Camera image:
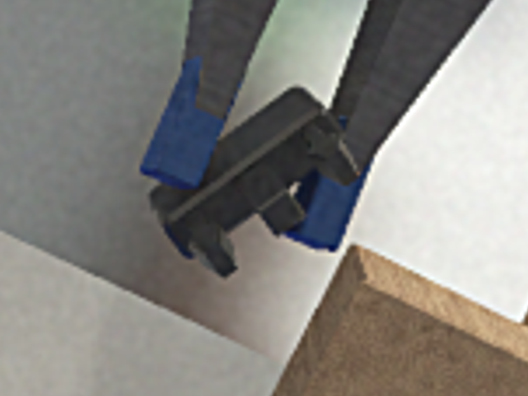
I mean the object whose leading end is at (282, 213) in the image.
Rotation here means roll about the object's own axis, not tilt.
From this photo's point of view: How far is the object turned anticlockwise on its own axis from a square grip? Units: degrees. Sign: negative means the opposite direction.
-28
